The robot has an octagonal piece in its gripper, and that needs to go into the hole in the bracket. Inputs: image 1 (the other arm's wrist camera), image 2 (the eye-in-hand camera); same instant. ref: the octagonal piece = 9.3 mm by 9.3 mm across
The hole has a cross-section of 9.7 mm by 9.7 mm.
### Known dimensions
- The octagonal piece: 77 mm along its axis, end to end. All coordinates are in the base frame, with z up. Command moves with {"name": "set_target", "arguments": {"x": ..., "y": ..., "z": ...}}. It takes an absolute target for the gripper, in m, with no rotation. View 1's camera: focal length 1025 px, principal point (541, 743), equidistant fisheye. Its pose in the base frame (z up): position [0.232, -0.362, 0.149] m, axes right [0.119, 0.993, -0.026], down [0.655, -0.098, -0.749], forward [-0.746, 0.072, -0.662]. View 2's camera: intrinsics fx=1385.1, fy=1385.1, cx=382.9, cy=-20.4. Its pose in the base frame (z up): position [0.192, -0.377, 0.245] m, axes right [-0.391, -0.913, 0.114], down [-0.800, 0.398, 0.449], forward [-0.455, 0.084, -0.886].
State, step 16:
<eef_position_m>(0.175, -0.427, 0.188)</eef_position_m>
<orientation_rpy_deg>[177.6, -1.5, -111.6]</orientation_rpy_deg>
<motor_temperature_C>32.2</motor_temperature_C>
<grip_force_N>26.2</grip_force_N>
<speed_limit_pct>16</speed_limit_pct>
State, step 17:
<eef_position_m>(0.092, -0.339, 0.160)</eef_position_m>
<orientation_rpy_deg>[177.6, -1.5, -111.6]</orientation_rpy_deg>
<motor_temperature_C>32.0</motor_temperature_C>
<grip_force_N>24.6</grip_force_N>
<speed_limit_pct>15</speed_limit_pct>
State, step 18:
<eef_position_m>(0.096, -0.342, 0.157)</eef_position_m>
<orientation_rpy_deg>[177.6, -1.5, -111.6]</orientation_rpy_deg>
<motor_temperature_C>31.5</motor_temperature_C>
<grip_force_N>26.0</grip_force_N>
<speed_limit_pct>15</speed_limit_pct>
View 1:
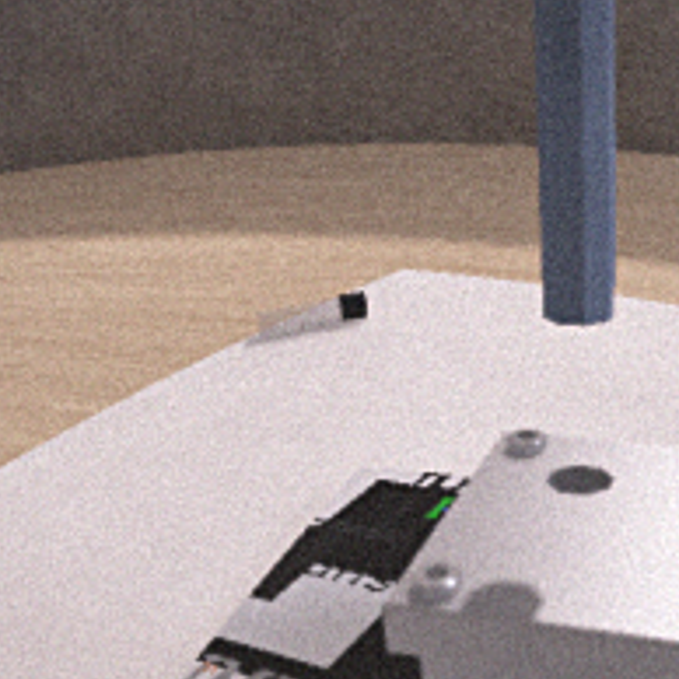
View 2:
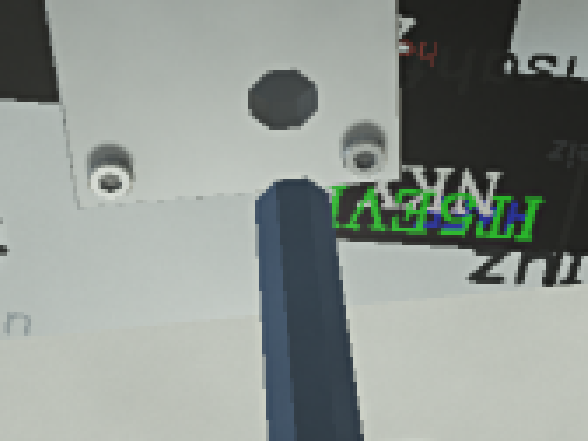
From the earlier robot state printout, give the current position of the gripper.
(0.096, -0.342, 0.157)
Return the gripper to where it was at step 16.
{"name": "set_target", "arguments": {"x": 0.175, "y": -0.427, "z": 0.188}}
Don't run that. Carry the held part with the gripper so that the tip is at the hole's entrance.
{"name": "set_target", "arguments": {"x": 0.096, "y": -0.342, "z": 0.131}}
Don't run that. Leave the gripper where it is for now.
{"name": "set_target", "arguments": {"x": 0.096, "y": -0.342, "z": 0.157}}
